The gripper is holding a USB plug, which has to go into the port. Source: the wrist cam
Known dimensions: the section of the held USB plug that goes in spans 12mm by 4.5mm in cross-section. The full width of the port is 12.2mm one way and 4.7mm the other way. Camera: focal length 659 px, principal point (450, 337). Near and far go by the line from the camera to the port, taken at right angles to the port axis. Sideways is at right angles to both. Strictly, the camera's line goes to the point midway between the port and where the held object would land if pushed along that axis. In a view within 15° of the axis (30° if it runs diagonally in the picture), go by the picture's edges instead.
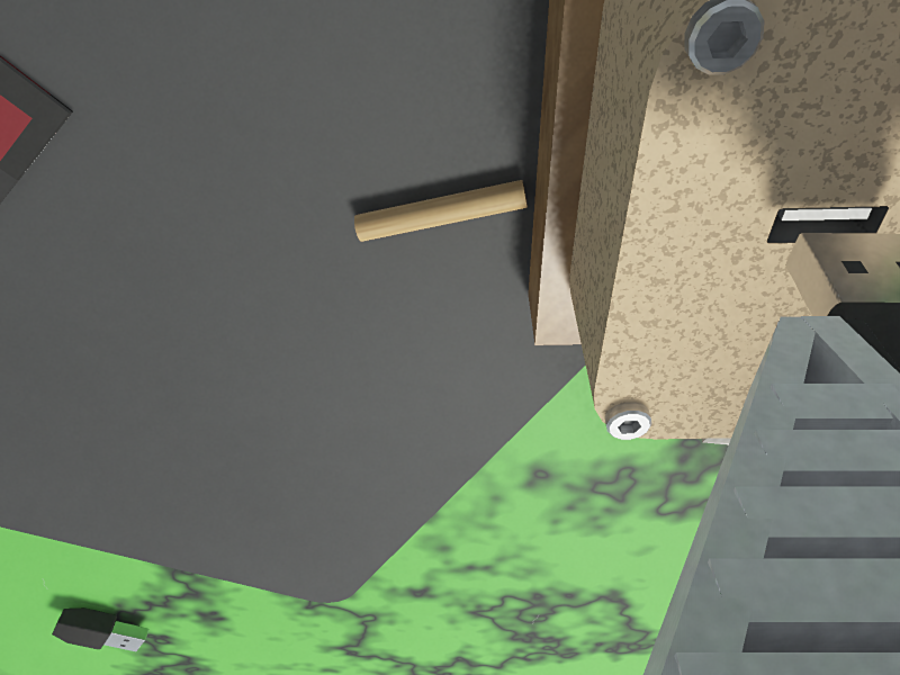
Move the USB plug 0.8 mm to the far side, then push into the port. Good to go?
Not yet. Tilt the USB plug's rear end 3 degrees right, pivoting on its tip. Then make that move, and guide it straight in.

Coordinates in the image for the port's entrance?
(826, 225)

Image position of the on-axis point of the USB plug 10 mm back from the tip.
(890, 314)

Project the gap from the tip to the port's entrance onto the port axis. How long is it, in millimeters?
5.6 mm

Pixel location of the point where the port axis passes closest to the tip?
(848, 254)
